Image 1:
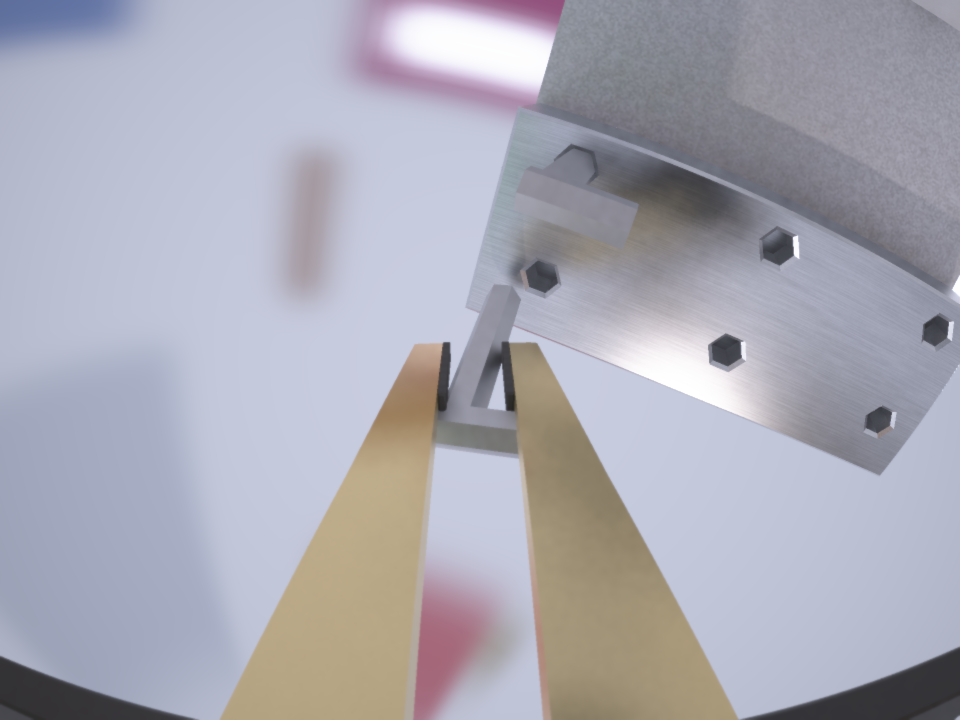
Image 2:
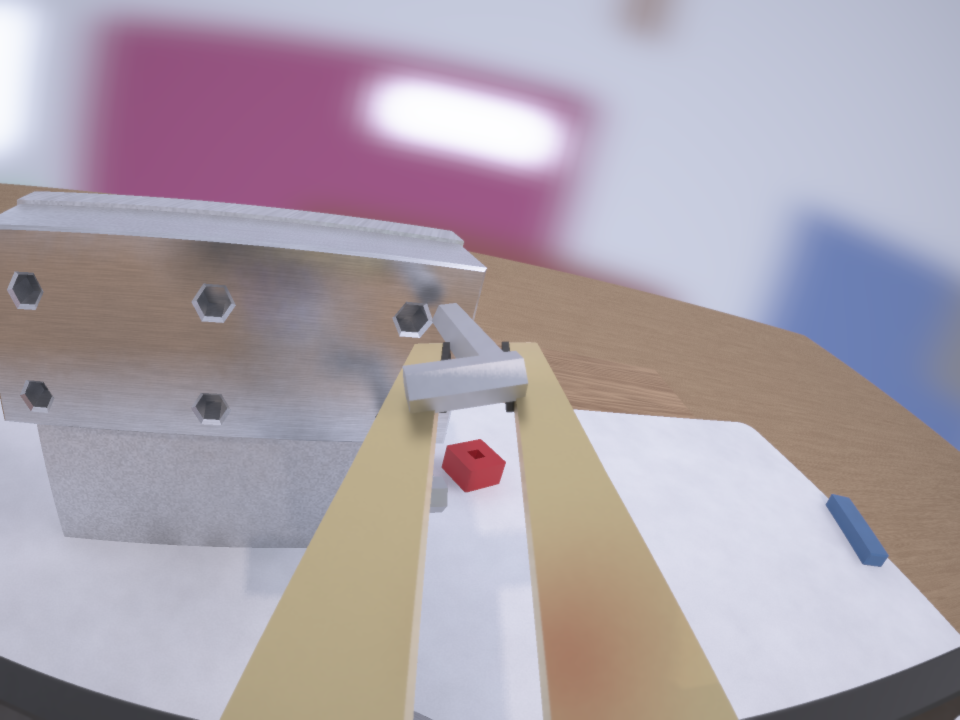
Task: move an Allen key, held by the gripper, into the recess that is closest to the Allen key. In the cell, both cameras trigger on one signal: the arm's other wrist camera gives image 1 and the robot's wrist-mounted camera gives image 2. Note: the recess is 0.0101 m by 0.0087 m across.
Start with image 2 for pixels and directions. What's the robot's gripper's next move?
Swing the Allen key's tail end 5.4 degrees to the right and 9.7 degrees toward the bottom of the picture, pivoting on its tip. Roll it 14.8 degrees clockwise, as seen from its tail end. Shift the Allen key 8.2 mm to the left and 3.2 mm toward the bottom of the picture. Then guide it straight in.

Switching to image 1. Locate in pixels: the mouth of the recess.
(540, 278)

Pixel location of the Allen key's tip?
(503, 296)

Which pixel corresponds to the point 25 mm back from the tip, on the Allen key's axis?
(484, 352)

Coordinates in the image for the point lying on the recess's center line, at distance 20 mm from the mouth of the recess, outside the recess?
(523, 305)

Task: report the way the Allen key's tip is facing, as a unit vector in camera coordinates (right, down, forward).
[0.22, -0.62, 0.75]

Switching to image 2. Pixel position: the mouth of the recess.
(413, 320)

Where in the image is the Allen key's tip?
(448, 318)

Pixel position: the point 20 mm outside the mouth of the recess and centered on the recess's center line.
(430, 349)

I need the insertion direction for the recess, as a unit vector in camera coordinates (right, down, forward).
[-0.33, -0.45, 0.83]

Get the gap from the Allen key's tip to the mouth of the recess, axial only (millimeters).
9.2

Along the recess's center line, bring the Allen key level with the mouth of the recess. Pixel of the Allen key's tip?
(439, 306)

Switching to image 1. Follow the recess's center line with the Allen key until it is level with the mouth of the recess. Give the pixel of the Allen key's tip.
(512, 285)

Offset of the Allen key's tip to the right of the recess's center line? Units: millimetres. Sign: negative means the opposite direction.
-8.2

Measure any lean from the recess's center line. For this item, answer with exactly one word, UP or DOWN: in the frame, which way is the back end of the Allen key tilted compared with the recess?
DOWN

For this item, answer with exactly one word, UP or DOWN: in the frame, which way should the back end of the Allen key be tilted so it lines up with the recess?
UP
